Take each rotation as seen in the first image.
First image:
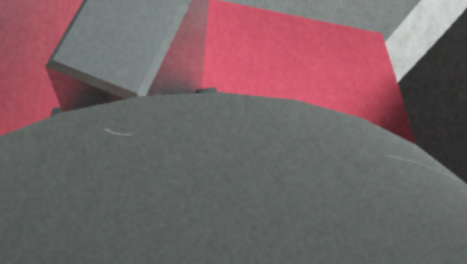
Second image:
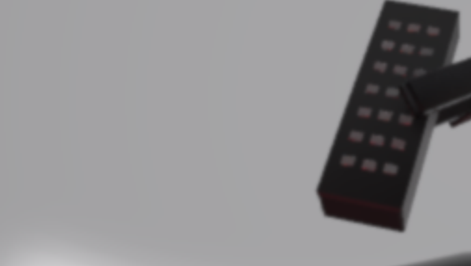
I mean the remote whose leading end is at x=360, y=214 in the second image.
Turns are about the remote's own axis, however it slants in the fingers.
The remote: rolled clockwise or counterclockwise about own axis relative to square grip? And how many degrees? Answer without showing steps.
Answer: clockwise, 31 degrees
